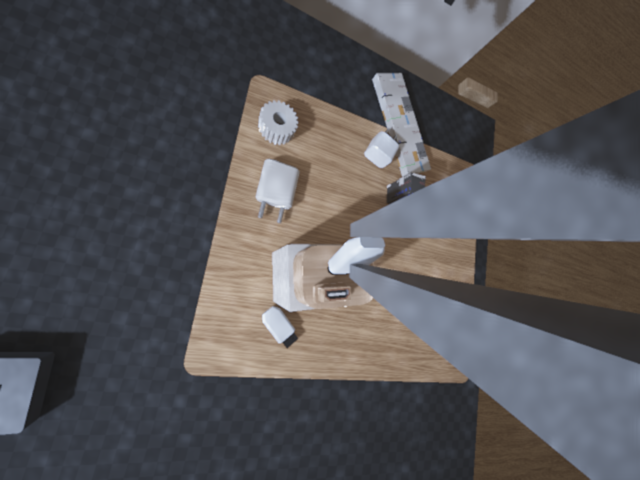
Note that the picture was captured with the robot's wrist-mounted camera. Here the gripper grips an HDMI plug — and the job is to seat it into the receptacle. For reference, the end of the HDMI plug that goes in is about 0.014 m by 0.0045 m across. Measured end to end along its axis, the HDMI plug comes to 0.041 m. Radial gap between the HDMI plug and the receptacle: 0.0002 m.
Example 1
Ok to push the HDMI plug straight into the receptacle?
No. Tilt the HDMI plug's rear end 18 degrees toward the bottom of the picture, pivoting on its tip. Shift the HDMI plug 14 mm toward the bottom of the picture and 2 mm to the far side. Then guide it straight in.
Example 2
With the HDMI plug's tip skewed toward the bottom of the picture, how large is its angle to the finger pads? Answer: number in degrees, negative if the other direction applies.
27
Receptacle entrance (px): (337, 294)
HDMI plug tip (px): (338, 271)
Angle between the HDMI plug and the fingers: 27 degrees
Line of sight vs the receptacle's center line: 24 degrees
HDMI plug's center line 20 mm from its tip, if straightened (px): (354, 270)
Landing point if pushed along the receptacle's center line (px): (336, 271)
